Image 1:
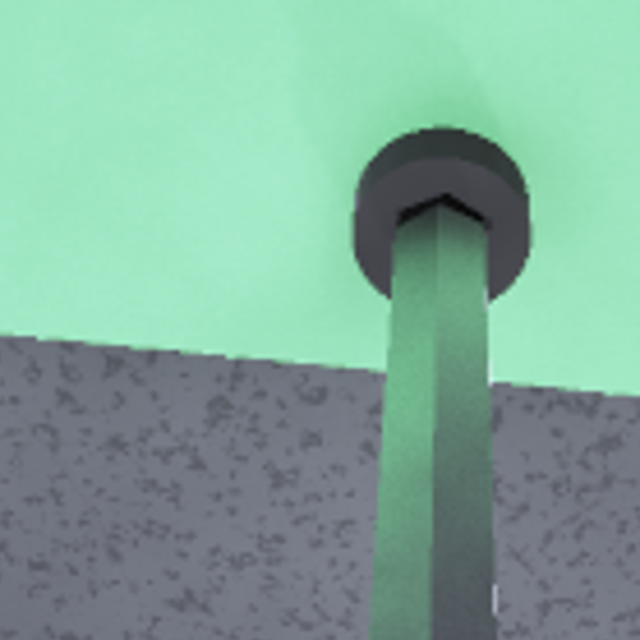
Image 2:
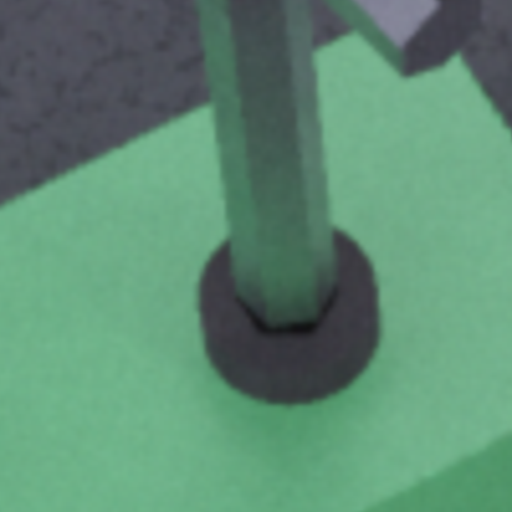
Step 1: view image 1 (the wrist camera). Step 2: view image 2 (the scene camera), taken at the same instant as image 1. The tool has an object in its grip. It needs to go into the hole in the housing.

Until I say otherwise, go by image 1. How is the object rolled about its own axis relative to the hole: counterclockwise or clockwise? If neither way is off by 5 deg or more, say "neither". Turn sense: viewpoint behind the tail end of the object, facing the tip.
counterclockwise
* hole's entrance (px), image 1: [441, 238]
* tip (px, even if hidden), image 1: [441, 245]
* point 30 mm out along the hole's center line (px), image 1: [438, 431]
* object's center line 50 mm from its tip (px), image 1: [435, 622]
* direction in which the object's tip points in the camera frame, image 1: [-0.01, -0.56, 0.83]
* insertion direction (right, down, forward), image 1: [-0.01, -0.56, 0.83]
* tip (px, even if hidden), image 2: [287, 288]
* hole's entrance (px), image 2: [287, 293]
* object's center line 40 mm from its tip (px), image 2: [260, 60]
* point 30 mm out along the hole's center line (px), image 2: [267, 127]
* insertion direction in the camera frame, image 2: [0.00, 0.44, 0.90]
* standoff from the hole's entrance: 1.1 mm
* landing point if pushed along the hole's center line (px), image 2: [287, 294]
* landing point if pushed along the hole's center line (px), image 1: [441, 239]
